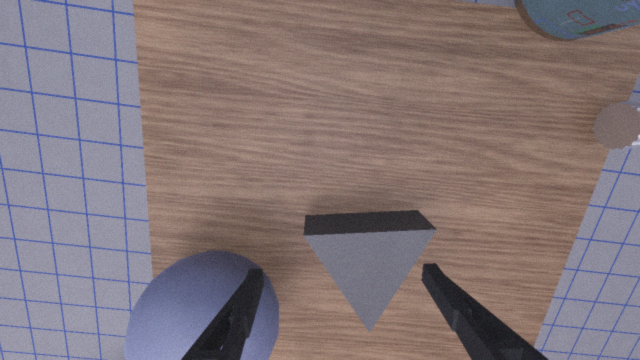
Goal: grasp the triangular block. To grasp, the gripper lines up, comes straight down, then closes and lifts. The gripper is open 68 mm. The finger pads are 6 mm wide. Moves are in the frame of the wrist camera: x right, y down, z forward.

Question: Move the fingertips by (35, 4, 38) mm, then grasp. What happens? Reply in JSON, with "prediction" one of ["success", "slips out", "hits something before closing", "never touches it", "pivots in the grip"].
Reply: {"prediction": "hits something before closing"}

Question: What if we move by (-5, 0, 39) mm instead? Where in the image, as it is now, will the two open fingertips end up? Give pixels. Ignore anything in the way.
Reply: (268, 252) and (386, 249)

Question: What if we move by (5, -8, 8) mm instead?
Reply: (278, 254) and (426, 249)

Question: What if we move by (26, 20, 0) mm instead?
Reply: (323, 324) and (481, 319)

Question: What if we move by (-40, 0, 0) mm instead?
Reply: (170, 277) and (329, 272)
